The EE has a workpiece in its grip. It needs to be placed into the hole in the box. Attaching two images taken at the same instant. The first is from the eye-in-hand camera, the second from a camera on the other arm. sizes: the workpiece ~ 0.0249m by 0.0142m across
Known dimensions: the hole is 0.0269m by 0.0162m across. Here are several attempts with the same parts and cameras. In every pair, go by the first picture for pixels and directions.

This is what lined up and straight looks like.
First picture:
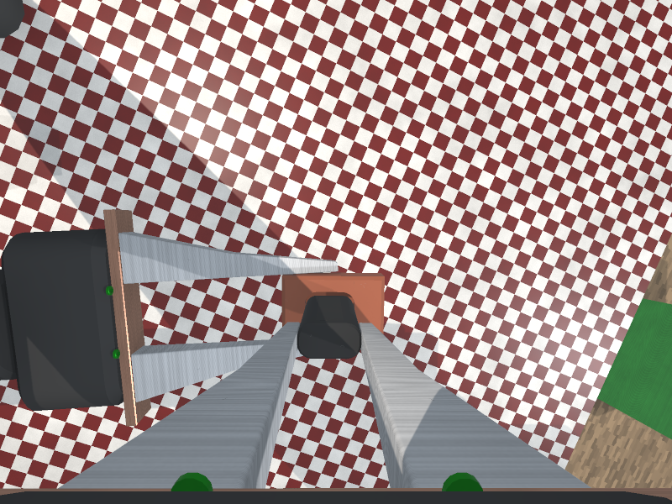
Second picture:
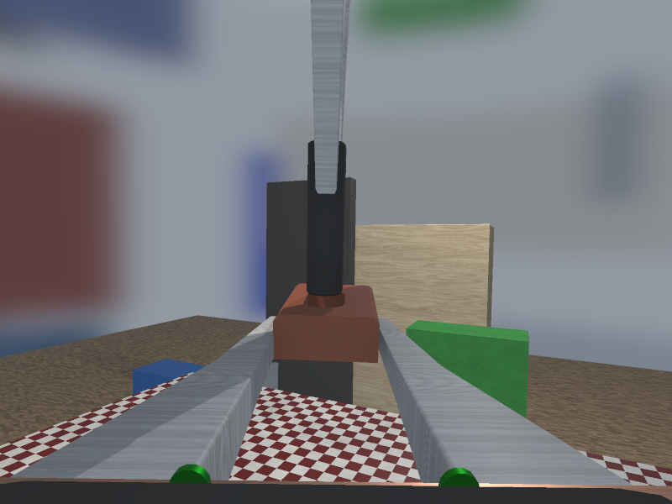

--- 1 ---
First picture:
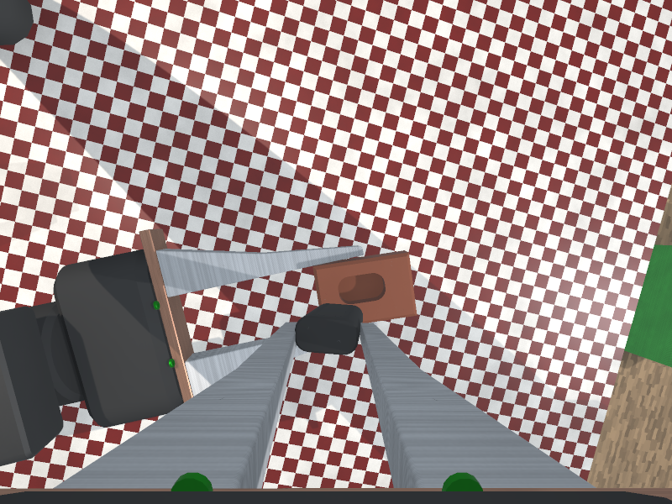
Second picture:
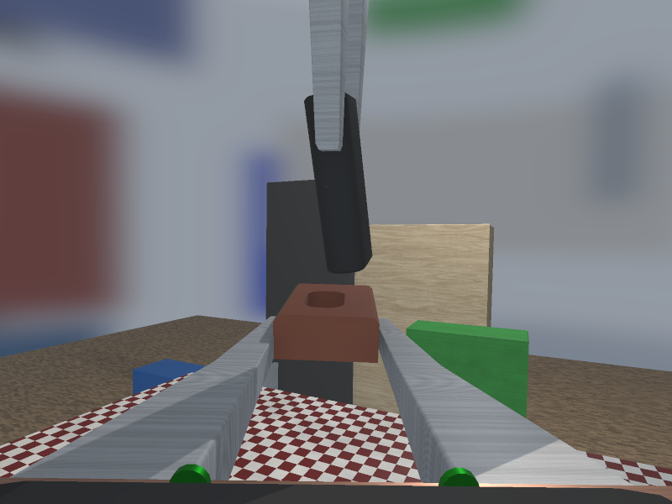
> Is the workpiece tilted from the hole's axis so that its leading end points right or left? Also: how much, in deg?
Right, 6°
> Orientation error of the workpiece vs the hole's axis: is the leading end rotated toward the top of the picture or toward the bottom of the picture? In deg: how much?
Down, 7°
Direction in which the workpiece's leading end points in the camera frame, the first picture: [0.10, 0.02, 1.00]
